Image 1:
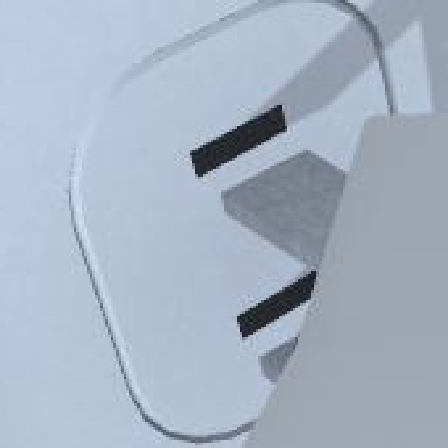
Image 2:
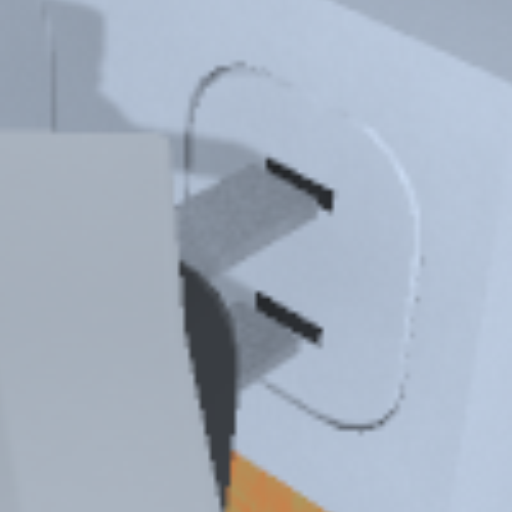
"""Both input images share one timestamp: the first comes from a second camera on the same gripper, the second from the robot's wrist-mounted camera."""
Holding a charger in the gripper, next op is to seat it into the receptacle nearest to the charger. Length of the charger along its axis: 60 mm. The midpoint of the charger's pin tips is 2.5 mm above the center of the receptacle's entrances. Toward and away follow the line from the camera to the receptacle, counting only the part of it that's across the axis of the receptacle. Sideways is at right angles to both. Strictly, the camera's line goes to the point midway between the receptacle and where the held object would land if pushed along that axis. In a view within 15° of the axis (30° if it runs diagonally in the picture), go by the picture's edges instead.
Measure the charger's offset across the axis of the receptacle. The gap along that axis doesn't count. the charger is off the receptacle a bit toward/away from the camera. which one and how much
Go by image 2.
toward, 1.5 mm
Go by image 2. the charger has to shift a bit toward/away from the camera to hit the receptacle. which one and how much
away, 1.5 mm
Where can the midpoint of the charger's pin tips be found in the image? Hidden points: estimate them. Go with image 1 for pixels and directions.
(280,262)
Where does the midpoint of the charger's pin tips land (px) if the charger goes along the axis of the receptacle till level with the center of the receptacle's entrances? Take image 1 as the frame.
(255,246)
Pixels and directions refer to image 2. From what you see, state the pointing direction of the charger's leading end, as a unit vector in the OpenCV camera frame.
[0.69, -0.43, 0.58]
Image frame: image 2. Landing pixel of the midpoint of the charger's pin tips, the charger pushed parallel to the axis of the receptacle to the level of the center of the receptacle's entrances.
(302,244)
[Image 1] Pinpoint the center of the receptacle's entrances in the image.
(261,224)
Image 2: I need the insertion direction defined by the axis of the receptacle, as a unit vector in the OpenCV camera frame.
[0.69, -0.45, 0.57]
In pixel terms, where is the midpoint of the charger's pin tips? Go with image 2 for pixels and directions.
(280,257)
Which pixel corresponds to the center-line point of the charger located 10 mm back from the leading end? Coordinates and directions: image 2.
(187,313)
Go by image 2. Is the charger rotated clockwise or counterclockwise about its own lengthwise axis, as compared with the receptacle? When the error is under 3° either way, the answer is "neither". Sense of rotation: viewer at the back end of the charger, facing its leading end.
neither
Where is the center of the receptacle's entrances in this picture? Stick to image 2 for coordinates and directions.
(293,253)
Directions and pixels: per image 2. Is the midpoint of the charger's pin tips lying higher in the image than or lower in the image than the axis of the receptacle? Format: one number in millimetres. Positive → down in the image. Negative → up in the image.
-0.3
